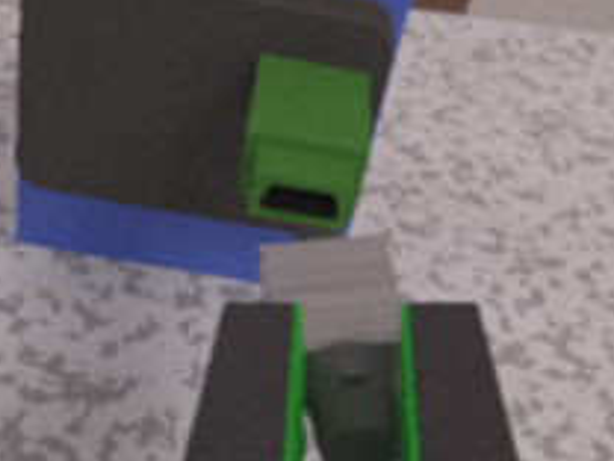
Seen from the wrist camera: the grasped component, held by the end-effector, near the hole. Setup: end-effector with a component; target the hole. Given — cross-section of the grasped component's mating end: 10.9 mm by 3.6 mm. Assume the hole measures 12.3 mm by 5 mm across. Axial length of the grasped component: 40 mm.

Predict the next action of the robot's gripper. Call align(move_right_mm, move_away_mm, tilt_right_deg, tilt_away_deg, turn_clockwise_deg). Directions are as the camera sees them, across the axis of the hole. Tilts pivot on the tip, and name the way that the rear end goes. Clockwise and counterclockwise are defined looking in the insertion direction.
align(-2.8, -2.8, -9, -1, 12)
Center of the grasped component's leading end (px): x=317, y=240
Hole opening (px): x=300, y=201
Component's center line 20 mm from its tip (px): x=337, y=335
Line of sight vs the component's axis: 39.6°
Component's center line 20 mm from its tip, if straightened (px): x=312, y=333
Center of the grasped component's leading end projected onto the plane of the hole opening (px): x=318, y=218
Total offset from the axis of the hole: 4.0 mm
